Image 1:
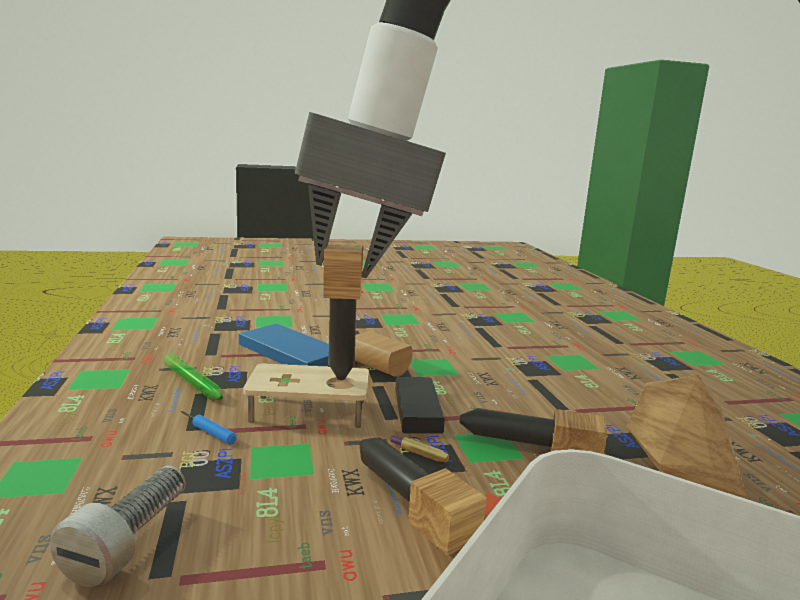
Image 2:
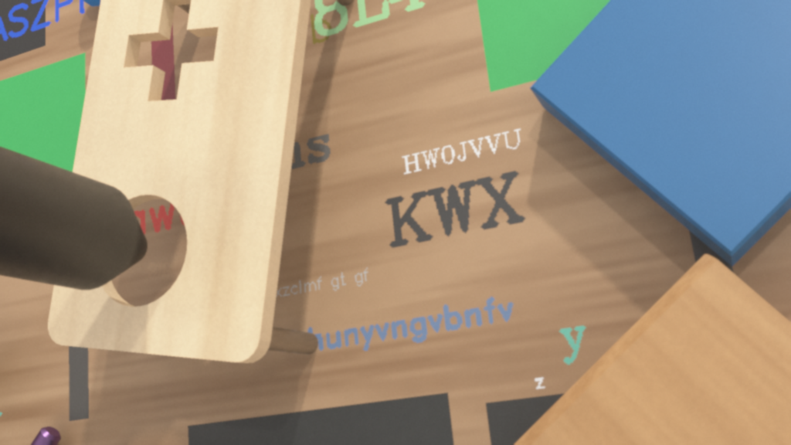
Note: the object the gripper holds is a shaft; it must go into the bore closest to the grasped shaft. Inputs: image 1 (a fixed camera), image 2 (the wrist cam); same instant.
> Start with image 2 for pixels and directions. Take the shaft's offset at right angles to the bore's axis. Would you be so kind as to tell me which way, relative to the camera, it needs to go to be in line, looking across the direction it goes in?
Away from the camera

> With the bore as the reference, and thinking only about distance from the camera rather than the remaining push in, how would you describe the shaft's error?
Closer to the camera than the target

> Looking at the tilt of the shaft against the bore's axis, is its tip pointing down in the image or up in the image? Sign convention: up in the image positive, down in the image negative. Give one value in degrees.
0
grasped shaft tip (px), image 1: (341, 378)
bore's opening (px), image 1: (341, 382)
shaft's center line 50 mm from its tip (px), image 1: (342, 320)
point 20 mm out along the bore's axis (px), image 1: (341, 360)
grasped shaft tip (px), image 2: (134, 247)
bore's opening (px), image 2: (140, 249)
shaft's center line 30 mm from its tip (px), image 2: (22, 217)
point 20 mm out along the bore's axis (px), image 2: (70, 232)
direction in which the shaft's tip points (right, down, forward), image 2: [0.38, 0.20, 0.90]
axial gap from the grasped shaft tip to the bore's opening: 3.2 mm
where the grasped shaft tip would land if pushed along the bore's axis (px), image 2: (144, 250)
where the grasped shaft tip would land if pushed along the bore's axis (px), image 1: (341, 382)
